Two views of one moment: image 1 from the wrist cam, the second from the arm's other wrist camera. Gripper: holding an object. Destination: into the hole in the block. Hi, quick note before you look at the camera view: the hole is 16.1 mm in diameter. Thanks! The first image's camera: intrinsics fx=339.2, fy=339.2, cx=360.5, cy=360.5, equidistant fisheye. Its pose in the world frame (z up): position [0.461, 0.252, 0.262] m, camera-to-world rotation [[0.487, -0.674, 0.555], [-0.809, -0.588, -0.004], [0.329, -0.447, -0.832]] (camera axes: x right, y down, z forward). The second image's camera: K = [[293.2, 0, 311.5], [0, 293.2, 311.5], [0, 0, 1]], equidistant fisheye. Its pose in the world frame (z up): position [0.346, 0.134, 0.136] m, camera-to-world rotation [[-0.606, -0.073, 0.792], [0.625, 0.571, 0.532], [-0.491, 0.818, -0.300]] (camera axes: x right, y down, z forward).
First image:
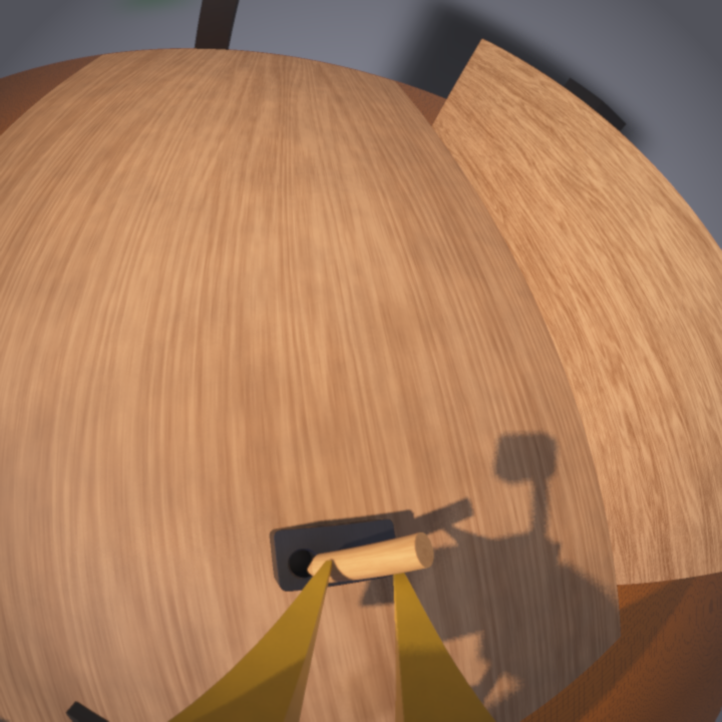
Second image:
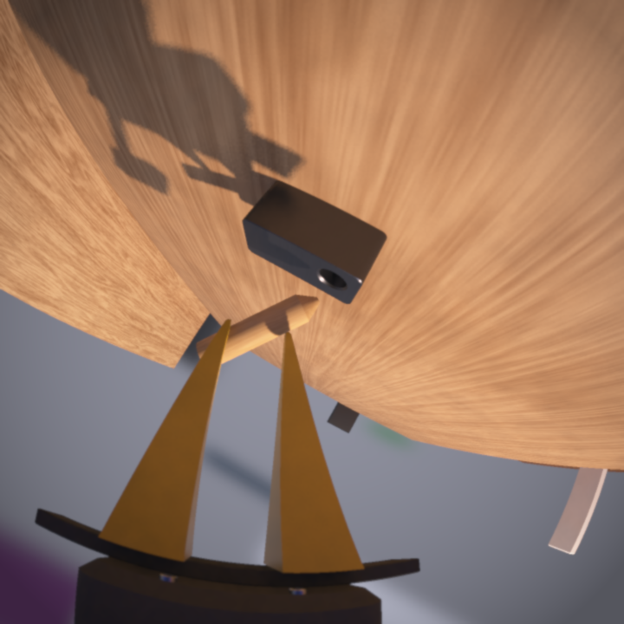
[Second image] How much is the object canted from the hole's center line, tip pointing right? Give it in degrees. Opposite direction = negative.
33
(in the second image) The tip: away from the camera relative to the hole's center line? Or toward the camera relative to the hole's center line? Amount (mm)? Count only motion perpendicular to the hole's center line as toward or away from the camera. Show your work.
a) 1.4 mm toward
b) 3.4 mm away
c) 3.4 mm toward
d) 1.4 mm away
Tip at (318, 300), hole at (331, 279)
Gap along the axis ≈ 13.9 mm
Pushed straight in, it lands at (331, 278)
Its miss has a component of 1.1 px toward the camera
Scale that way ≈ 0.81 px/mm
Offset = 1.1 / 0.81 = 1.4 mm
Answer: a
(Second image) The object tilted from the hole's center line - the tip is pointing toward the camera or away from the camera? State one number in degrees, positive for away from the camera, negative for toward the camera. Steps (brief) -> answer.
If it were straight, the object would be seen about 70° from end-on
It's seen about 83° from end-on
Its tail end leans 83 - 70 = 13° away from the camera, so its tip points toward the camera
Answer: -13
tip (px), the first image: (310, 569)
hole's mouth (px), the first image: (304, 564)
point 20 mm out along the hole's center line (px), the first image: (311, 568)
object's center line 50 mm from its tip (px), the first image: (394, 556)
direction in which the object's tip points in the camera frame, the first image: [-0.78, 0.46, 0.43]
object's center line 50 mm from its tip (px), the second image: (228, 343)
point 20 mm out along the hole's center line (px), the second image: (312, 311)
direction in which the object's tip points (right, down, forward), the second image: [0.90, -0.44, 0.08]
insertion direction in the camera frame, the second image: [0.49, -0.82, 0.30]
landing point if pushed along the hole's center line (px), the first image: (305, 566)
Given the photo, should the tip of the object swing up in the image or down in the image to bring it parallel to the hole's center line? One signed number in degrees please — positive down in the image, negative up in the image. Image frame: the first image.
-12
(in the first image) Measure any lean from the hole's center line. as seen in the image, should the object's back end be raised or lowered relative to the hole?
it should be lowered.
